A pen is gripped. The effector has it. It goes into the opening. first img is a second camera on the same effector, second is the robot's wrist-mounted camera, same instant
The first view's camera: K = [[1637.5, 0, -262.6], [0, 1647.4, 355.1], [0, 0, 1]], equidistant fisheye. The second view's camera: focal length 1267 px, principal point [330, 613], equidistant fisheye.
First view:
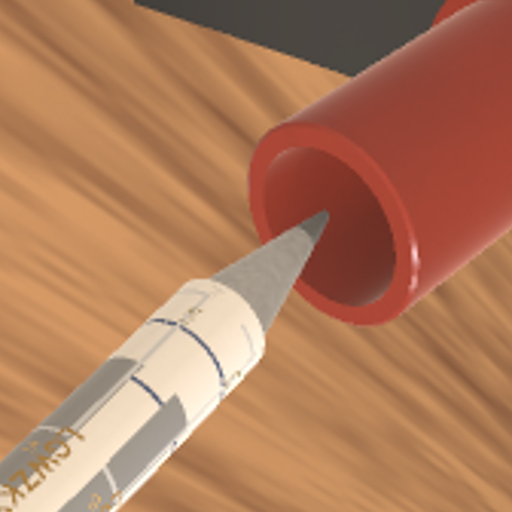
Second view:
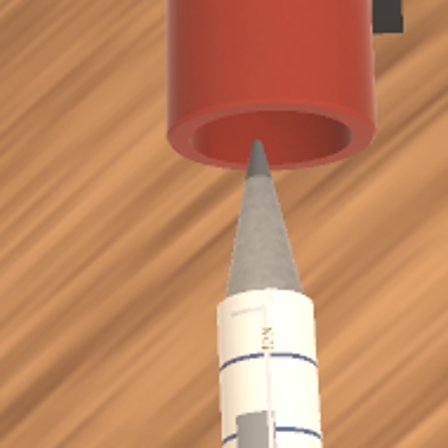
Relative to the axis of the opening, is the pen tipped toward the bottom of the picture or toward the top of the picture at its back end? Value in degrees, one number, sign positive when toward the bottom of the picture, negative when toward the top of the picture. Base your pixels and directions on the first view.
8
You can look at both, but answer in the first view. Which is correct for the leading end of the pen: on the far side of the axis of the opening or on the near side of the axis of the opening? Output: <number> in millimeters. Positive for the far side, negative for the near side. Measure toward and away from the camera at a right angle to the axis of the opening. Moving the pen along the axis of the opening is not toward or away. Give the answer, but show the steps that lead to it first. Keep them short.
The first view: leading end at [325, 214], opening at [327, 227]
The second view: leading end at [256, 142], opening at [271, 139]
Let g be the gap along the axis, d the offset away from the first view's camera, and s the offset downward in the first view
s ≈ -1.2 mm
In the first view it looks -0.5 mm out along the axis: 0.77 g + 0.64 d = -0.5
In the second view it looks -1.6 mm across the axis (right is positive): 0.78 d + 0.62 s = -1.6
Solving: g = 0.3 mm, d = -1.1 mm
=> -1.1
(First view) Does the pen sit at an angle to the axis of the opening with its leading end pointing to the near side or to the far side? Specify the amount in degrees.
Far side, 5°
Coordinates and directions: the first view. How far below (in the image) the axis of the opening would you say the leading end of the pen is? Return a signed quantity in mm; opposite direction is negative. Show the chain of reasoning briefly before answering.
Leading end at [325, 214], opening at [327, 227]
Gap along the axis ≈ 0.2 mm
Pushed straight in, it lands at [326, 213]
Its miss has a component of 11.8 px toward the top of the picture
Scale that way ≈ 9.93 px/mm
Offset = 11.8 / 9.93 = 1.2 mm
=> -1.2
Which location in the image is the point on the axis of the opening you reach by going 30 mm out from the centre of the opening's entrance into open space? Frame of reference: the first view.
[120, 368]
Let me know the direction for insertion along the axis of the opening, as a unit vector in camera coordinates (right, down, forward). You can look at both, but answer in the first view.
[0.82, -0.47, 0.34]
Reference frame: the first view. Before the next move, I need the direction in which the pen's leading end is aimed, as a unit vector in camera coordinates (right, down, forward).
[0.71, -0.56, 0.43]
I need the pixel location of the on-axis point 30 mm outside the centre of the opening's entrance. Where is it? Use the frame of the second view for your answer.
[278, 407]
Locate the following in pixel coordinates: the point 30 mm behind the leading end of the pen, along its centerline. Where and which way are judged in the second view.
[269, 399]
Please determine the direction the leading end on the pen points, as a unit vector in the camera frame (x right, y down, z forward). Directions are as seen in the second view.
[-0.06, -0.99, 0.14]
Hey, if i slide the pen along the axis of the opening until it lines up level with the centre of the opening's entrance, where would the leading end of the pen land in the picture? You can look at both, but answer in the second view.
[256, 140]
